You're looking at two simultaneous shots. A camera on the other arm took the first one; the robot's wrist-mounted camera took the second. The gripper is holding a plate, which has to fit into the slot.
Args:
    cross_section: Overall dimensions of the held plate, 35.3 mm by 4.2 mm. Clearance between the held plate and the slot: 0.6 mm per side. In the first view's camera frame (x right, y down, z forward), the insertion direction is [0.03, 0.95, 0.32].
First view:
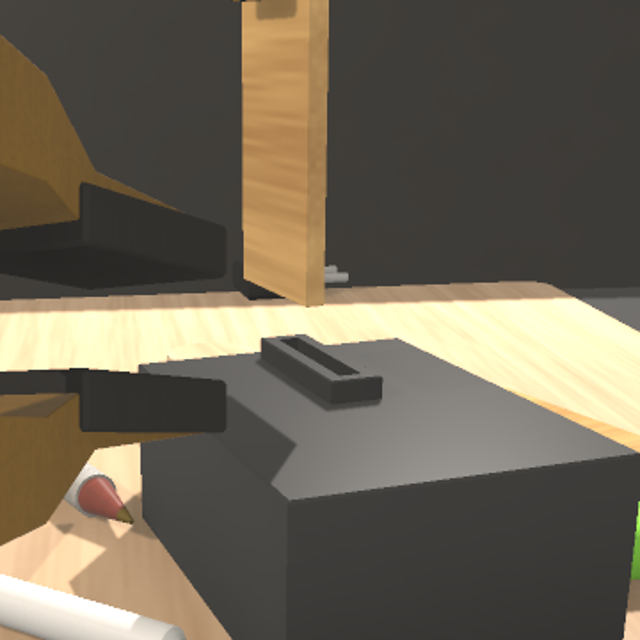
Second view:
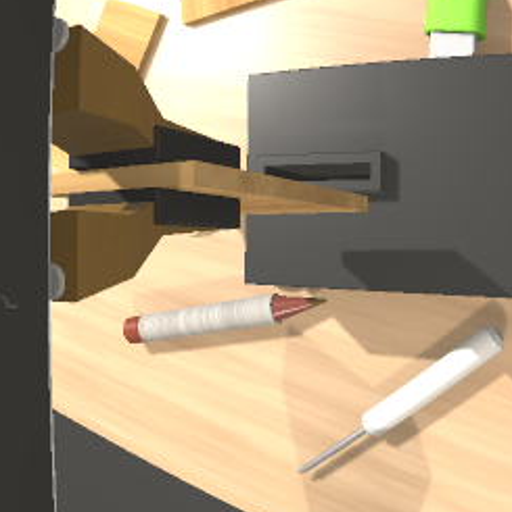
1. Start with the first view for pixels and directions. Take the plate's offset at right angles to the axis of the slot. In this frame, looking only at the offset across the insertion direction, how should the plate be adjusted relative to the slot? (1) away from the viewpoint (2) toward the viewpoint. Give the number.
1

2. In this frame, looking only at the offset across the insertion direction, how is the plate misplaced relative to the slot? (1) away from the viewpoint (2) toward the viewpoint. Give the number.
2

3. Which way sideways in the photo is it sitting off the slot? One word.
left

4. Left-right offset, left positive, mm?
8.5 mm
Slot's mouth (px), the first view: [317, 355]
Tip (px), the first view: [281, 291]
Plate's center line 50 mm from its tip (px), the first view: [282, 59]
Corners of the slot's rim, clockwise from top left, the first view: [278, 339], [298, 337], [361, 373], [339, 375]
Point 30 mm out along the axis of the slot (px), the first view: [319, 228]
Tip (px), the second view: [309, 205]
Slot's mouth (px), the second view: [315, 172]
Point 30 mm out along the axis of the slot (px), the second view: [273, 161]
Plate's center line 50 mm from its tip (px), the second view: [221, 193]
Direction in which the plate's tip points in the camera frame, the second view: [0.55, 0.00, 0.83]
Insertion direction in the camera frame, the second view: [0.55, 0.00, 0.83]
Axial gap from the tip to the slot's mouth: 17.4 mm
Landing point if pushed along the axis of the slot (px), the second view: [332, 209]
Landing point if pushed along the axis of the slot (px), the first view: [280, 366]

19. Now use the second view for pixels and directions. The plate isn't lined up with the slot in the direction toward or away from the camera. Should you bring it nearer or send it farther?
Farther

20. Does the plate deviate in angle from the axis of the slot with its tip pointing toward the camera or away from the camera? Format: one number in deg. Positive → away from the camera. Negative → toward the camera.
0
